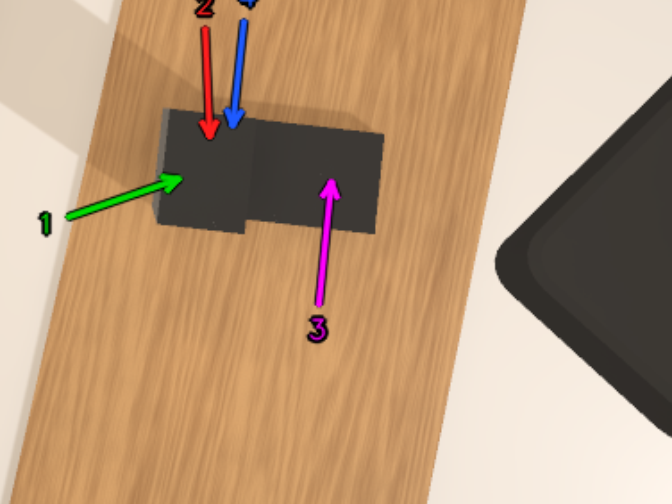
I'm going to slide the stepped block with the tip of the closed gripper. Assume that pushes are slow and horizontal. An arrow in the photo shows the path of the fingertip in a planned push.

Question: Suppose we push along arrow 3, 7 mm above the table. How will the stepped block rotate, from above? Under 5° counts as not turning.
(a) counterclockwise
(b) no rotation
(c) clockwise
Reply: a

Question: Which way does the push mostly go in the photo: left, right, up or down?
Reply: up

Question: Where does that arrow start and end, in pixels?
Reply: From (319, 304) to (331, 182)
